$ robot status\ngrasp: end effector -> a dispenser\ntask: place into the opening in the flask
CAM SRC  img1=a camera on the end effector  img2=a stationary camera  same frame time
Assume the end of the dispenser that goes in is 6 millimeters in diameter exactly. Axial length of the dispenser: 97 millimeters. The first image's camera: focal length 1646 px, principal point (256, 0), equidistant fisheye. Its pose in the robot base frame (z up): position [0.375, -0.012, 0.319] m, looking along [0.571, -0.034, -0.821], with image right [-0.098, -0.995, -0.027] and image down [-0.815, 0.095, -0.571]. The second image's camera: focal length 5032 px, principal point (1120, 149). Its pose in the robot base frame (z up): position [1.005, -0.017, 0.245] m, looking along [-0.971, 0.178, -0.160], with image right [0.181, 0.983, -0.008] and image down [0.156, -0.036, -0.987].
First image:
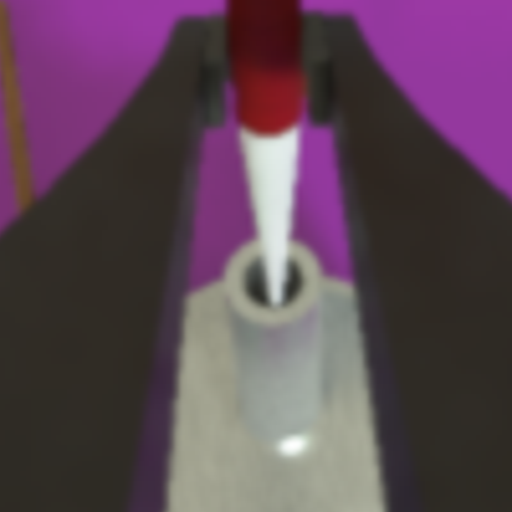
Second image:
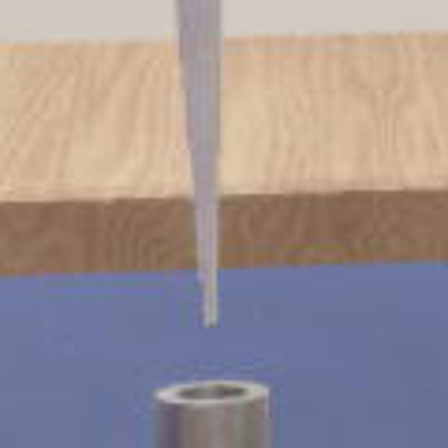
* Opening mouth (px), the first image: (272, 280)
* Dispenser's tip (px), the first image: (276, 300)
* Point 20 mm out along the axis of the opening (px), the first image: (269, 206)
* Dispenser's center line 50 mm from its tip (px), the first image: (267, 78)
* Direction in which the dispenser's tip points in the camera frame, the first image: [0.03, 0.57, 0.82]
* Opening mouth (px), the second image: (212, 392)
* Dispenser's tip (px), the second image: (210, 323)
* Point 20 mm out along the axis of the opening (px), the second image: (205, 210)
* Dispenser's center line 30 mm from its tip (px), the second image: (200, 50)
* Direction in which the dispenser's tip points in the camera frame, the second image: [0.01, 0.99, 0.16]
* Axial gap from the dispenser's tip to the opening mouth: 6.6 mm
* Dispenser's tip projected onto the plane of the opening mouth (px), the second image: (212, 382)
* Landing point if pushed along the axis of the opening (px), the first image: (276, 322)
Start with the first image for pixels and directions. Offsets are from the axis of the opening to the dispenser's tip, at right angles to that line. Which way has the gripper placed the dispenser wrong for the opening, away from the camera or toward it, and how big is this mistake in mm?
Toward the camera, 5.7 mm.
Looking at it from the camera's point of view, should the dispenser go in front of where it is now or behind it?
behind
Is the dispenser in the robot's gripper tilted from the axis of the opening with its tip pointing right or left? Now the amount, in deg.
0.0°
